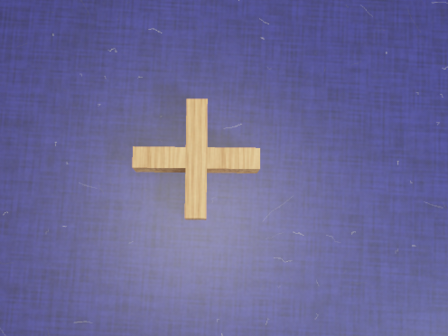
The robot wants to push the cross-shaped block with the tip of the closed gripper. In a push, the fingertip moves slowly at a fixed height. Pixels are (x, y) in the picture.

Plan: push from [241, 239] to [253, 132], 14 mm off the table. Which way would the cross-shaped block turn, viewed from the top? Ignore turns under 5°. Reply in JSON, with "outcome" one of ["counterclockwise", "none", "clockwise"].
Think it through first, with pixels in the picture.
In the picture, it goes mostly up.
The center of mass is at [196, 160].
The push's line passes right of the center of mass.
Pushing up, right of the center of mass, turns it counterclockwise.
Answer: {"outcome": "counterclockwise"}
